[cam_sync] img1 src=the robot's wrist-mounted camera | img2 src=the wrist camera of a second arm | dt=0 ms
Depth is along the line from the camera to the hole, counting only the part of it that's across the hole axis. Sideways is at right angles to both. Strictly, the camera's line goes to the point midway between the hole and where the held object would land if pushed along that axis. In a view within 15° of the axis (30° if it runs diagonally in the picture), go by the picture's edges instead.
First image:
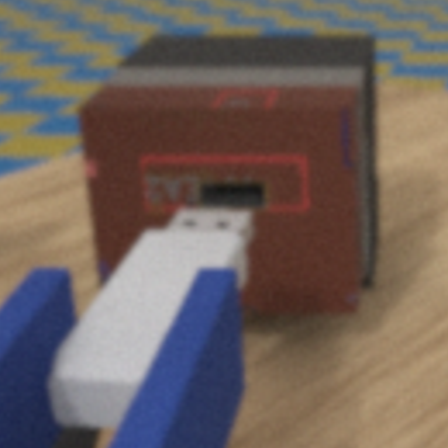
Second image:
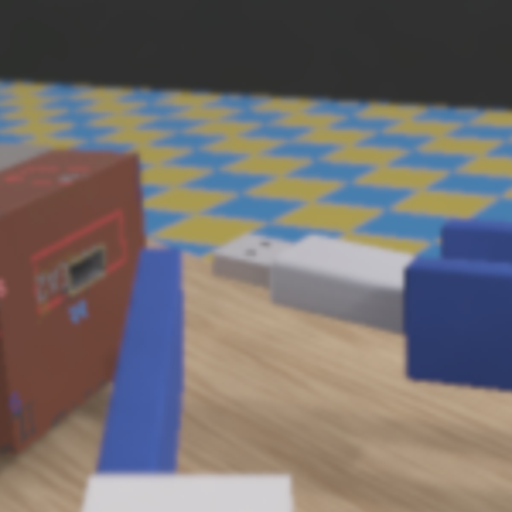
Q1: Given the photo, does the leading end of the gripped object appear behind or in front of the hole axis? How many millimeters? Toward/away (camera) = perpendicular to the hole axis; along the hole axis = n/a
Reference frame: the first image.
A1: 5 mm in front
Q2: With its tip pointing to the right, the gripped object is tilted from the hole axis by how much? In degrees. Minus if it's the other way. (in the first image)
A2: 2
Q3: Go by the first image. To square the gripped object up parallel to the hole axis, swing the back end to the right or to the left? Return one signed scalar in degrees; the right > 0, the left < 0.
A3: 2
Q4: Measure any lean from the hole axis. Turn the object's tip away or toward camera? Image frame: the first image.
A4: away
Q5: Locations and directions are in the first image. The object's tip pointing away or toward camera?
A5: toward
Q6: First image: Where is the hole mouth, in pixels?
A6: (233, 195)
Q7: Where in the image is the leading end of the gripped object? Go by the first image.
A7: (217, 222)
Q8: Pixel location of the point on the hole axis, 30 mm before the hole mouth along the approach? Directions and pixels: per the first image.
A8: (203, 252)
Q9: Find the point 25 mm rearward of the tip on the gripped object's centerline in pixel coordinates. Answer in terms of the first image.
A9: (171, 294)
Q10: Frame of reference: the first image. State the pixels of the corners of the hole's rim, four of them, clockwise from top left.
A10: (199, 182), (265, 182), (266, 207), (201, 207)
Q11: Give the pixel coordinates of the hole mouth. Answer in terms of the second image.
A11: (87, 269)
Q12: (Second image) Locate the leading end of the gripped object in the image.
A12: (229, 254)
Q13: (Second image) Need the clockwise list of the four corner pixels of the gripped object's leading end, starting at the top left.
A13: (212, 251), (246, 233), (245, 256), (211, 276)
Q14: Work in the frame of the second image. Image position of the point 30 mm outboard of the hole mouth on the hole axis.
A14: (237, 283)
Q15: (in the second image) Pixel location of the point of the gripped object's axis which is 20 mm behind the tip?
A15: (333, 278)
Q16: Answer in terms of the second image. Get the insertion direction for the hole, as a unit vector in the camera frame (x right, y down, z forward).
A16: [-0.92, -0.08, 0.39]
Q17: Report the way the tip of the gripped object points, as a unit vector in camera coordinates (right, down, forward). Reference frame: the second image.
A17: [-0.87, -0.20, 0.45]
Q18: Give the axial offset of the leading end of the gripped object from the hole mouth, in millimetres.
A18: 28
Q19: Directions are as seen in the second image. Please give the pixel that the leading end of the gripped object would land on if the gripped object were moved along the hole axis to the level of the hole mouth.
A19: (90, 242)
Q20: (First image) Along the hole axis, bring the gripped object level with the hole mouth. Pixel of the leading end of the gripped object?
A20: (242, 172)
